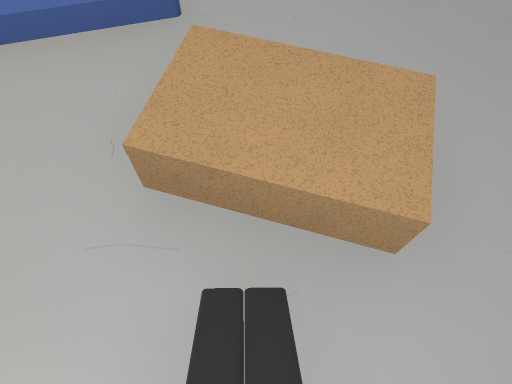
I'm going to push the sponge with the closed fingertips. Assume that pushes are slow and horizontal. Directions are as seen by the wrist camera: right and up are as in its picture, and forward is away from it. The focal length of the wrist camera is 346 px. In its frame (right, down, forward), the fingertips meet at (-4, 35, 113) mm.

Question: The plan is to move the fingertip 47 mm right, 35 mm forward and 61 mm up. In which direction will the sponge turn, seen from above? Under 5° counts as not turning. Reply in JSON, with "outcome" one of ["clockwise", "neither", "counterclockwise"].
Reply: {"outcome": "counterclockwise"}

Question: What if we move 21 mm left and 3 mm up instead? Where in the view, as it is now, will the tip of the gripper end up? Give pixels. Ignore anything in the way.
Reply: (179, 292)
